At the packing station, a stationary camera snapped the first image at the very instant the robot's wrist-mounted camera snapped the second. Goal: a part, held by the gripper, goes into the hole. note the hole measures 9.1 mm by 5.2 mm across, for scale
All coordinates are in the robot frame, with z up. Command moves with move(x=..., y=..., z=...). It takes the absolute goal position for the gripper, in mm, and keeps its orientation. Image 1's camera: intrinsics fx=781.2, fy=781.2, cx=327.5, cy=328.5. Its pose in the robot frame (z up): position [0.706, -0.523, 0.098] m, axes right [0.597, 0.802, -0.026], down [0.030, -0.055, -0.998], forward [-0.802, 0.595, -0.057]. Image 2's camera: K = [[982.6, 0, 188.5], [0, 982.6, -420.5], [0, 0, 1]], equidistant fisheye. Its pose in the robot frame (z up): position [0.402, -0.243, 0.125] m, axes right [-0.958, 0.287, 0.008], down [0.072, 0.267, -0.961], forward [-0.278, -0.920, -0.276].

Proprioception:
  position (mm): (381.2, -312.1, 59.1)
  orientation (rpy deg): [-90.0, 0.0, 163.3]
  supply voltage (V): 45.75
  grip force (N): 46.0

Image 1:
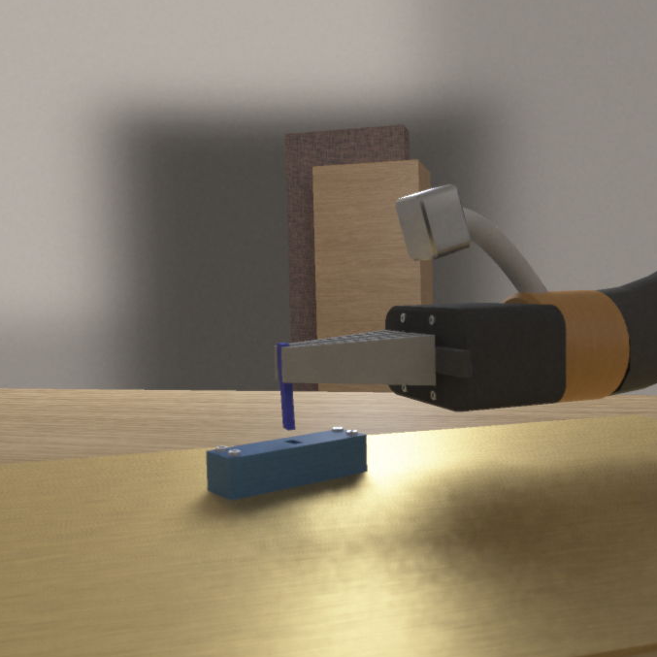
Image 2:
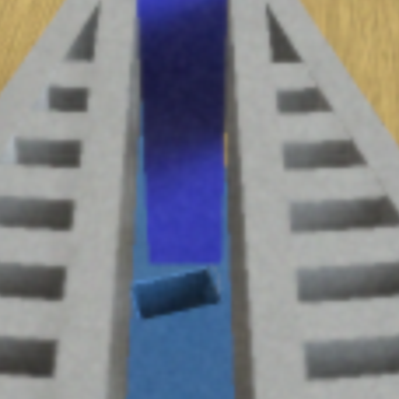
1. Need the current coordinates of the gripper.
(381.2, -312.1, 59.1)
